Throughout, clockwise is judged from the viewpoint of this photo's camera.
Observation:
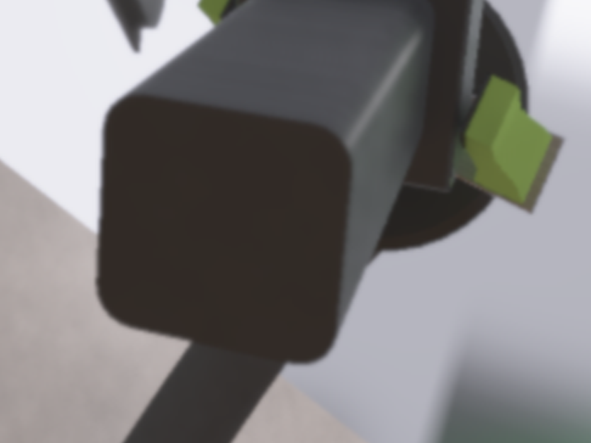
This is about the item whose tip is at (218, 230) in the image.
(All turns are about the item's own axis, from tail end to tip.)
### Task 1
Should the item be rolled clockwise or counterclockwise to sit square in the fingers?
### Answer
Clockwise
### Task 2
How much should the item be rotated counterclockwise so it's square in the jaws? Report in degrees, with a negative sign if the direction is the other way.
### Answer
-15.4
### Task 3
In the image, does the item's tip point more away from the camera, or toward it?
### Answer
Toward
